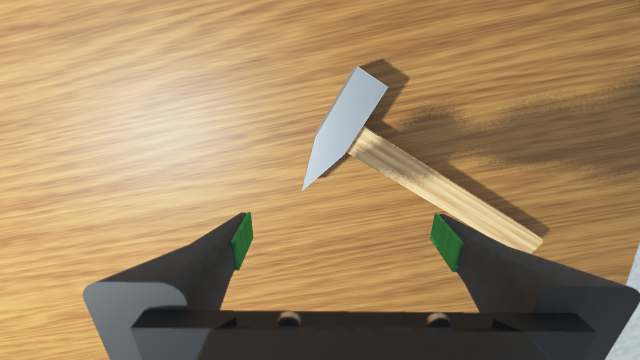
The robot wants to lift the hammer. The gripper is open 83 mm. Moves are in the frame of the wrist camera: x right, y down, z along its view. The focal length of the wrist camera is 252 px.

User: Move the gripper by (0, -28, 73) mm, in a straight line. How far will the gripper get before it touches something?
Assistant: About 67 mm
